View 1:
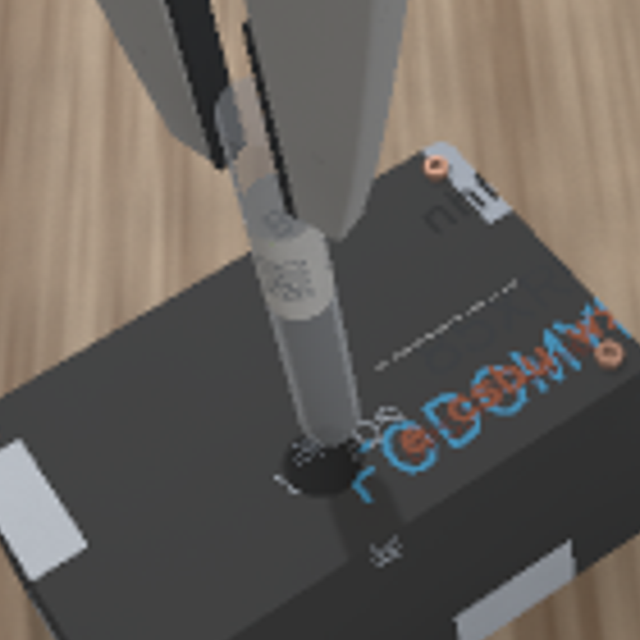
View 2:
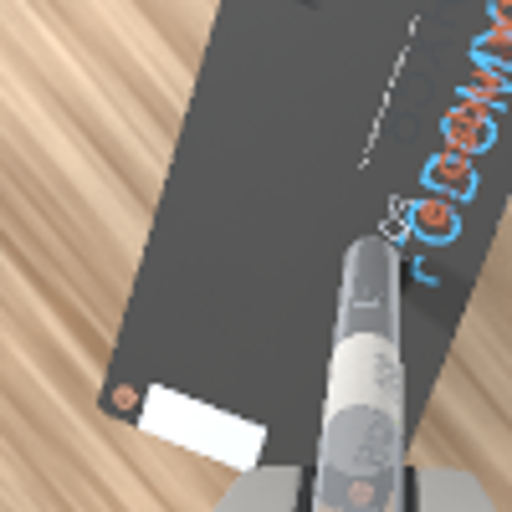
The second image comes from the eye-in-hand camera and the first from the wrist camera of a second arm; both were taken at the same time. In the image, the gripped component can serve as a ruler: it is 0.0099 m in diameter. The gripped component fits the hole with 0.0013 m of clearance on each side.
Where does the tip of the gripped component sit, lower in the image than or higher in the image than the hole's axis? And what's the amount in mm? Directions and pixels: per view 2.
3.6 mm higher
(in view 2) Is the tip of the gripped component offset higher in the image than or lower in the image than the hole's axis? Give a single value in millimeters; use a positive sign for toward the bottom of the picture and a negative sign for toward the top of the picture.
-3.6
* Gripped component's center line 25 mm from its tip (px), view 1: [315, 356]
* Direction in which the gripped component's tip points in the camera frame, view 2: [0.00, -0.38, 0.92]
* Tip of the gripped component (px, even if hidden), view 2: [372, 260]
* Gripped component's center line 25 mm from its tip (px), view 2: [369, 307]
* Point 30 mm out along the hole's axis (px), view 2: [349, 306]
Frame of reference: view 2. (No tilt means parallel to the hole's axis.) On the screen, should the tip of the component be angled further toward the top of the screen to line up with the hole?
No
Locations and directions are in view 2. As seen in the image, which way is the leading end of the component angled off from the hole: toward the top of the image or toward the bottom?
top
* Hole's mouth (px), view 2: [379, 271]
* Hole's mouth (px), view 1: [323, 461]
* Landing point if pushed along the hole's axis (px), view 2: [380, 252]
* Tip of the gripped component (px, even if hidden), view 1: [330, 418]
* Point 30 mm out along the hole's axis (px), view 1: [296, 358]
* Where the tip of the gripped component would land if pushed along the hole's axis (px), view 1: [337, 446]
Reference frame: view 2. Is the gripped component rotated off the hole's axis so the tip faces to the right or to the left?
Left
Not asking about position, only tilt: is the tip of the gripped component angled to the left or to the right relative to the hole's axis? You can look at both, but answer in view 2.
Left
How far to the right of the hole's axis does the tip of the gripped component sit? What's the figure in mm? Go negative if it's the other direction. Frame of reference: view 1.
2.9
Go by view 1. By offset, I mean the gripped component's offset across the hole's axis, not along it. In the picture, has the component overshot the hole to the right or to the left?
It has overshot to the right.
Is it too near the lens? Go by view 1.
No
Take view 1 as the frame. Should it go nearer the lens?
Yes
